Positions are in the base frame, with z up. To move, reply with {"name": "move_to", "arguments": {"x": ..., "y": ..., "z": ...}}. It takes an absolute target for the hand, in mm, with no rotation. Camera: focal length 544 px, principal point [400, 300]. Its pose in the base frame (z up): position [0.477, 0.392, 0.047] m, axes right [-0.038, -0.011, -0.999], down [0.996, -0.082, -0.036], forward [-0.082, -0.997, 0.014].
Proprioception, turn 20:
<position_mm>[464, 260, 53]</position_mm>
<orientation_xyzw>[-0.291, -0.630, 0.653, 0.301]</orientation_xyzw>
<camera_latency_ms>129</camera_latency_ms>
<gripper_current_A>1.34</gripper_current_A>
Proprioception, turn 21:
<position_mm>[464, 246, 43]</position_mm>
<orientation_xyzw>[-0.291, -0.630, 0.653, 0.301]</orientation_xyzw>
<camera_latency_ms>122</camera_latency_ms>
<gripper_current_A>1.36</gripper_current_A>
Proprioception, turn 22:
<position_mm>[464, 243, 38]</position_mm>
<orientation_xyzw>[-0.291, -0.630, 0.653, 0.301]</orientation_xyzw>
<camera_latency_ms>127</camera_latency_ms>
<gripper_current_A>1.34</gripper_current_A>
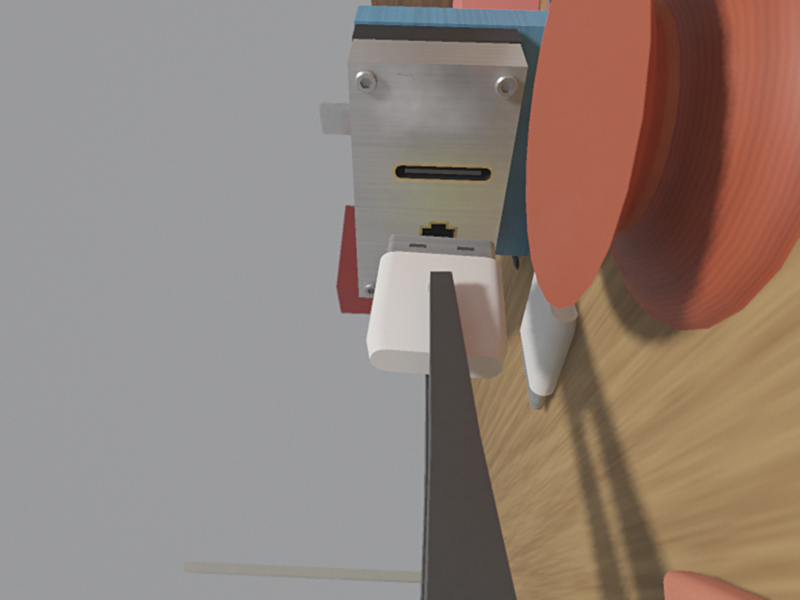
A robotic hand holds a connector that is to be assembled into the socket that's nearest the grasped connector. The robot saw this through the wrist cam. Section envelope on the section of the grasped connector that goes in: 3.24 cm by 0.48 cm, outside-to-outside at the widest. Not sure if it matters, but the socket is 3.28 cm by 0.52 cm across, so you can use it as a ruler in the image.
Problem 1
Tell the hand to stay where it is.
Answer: {"name": "move_to", "arguments": {"x": 464, "y": 243, "z": 38}}
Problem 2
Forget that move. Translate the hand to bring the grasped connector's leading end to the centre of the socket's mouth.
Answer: {"name": "move_to", "arguments": {"x": 437, "y": 227, "z": 37}}
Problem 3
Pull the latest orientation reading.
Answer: [-0.291, -0.630, 0.653, 0.301]
